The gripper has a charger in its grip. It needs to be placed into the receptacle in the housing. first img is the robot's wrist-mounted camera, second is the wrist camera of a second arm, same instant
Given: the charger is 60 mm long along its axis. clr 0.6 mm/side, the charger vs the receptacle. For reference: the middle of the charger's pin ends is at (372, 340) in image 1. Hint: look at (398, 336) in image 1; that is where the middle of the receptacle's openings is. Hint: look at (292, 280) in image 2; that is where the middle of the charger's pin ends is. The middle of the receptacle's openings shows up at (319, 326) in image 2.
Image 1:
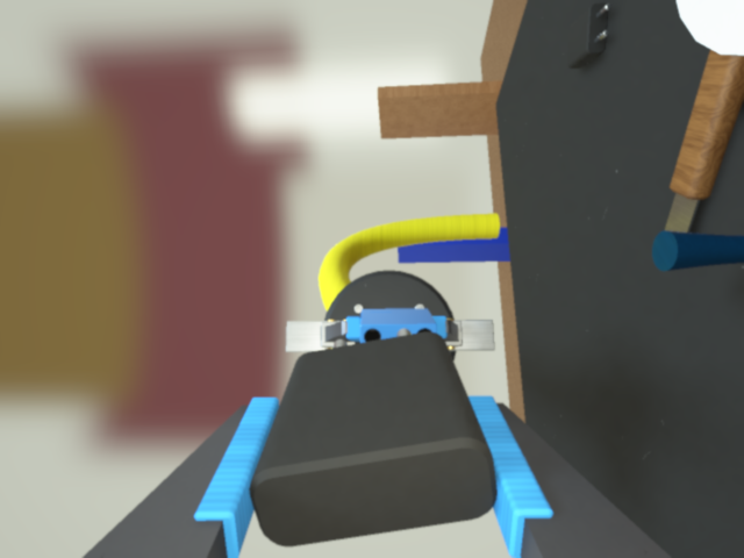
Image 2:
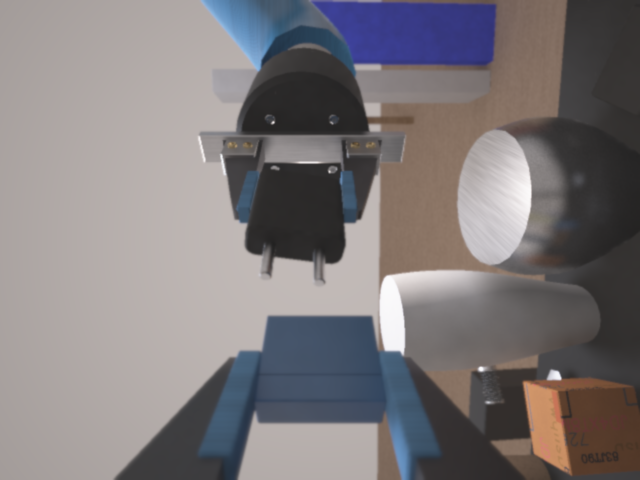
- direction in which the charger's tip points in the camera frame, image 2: [0.00, 0.66, -0.75]

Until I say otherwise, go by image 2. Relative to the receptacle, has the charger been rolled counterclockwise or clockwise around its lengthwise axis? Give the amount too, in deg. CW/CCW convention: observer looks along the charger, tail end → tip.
counterclockwise, 10 deg

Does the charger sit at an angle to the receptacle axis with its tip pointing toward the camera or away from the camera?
away

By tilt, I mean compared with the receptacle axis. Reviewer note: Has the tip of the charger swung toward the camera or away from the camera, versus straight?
The tip has swung 6° away from the camera.
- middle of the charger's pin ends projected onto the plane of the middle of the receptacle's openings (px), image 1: (372, 316)
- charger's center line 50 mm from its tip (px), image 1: (373, 455)
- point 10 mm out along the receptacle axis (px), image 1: (400, 345)
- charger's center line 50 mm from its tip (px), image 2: (298, 198)
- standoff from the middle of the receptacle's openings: 2.76 cm
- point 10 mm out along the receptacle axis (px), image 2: (319, 300)

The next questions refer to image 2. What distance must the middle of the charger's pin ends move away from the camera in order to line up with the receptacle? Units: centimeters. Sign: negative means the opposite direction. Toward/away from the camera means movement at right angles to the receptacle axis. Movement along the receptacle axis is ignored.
-0.81

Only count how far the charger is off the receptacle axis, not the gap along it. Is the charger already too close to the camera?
No

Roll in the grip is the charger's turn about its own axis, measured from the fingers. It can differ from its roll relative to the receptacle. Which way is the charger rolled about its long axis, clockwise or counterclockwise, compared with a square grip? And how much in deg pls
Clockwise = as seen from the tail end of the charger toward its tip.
counterclockwise, 10 deg

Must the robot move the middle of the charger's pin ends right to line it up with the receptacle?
yes

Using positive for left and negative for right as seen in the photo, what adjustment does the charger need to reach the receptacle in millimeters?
-9.1 mm
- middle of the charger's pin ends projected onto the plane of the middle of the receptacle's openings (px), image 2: (286, 344)
